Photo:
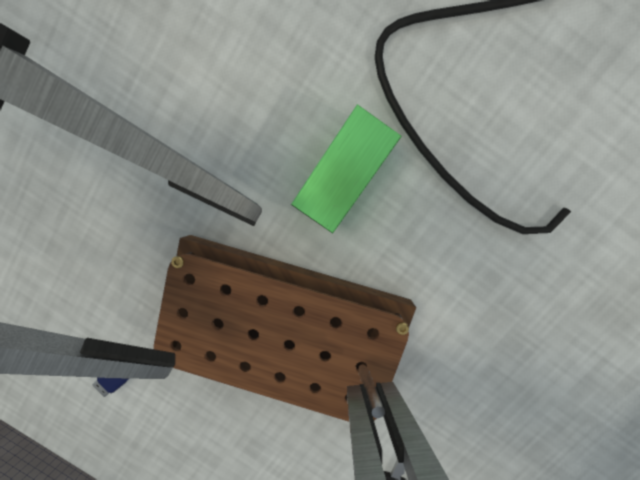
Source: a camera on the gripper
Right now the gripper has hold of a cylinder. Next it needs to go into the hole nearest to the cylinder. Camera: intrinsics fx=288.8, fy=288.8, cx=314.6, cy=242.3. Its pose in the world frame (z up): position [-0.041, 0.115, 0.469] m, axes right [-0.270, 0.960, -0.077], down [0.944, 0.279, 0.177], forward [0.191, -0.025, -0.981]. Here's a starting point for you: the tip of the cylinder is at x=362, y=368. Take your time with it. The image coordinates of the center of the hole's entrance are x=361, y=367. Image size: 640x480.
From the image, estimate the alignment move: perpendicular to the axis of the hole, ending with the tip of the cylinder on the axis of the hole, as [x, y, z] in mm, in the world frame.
[5.2, 1.8, 0.0]

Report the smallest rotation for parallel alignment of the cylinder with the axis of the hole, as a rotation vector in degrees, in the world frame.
[8, 1, 0]

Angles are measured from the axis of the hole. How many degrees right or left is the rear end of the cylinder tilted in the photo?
8° right.

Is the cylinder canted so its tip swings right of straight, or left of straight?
Left

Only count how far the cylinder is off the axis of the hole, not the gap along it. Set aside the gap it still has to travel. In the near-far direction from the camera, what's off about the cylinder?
It's too near the camera.

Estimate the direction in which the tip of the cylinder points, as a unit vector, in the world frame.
[0.02, -0.14, -0.99]

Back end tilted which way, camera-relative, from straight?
Away from the camera.

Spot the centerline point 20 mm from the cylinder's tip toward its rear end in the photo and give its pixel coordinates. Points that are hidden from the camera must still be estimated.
x=371, y=394

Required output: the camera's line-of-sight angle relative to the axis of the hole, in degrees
34°

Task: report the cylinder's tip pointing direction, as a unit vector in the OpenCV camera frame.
[-0.06, -0.19, 0.98]

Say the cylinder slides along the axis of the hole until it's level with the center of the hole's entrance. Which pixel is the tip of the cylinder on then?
x=361, y=358
